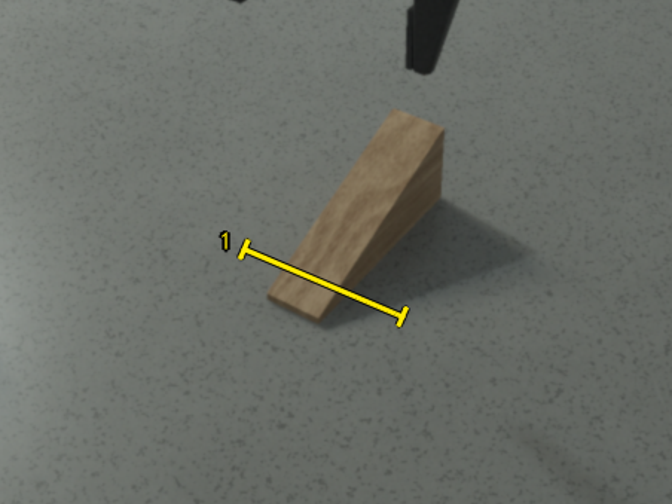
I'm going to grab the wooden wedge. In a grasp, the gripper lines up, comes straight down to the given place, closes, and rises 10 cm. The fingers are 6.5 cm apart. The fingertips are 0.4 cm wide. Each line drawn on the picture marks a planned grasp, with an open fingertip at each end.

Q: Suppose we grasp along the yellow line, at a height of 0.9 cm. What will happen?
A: A finger catches its edge, and pushes it aside.
